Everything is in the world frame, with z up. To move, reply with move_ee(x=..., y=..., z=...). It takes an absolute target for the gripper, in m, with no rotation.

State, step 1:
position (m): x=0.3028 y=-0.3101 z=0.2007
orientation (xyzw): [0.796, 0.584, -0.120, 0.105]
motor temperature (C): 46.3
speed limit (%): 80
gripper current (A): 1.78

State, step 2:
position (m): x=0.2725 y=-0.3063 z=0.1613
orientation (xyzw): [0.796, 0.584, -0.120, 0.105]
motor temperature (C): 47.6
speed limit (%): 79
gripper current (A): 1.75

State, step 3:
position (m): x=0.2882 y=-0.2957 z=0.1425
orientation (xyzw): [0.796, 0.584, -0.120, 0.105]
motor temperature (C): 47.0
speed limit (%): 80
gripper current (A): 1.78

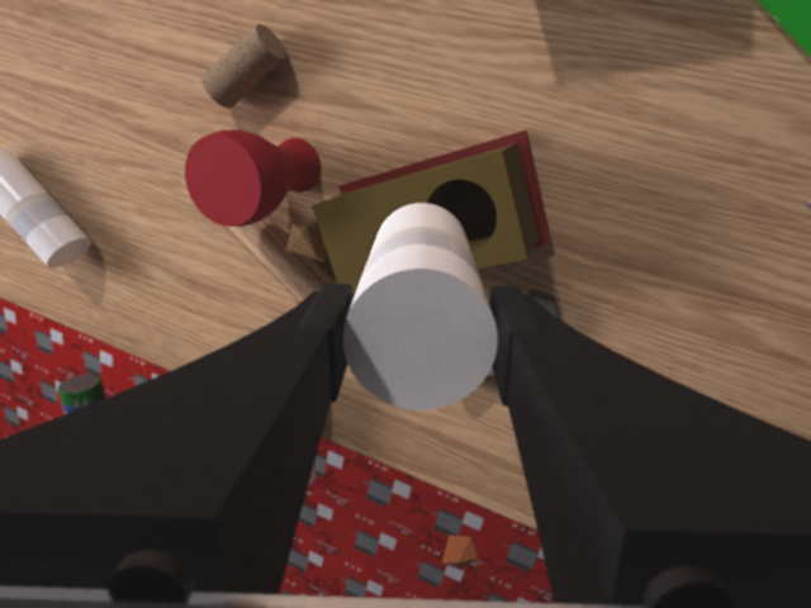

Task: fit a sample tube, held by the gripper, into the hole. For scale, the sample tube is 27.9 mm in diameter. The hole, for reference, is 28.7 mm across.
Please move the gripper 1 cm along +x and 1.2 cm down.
move_ee(x=0.2982, y=-0.2957, z=0.1305)
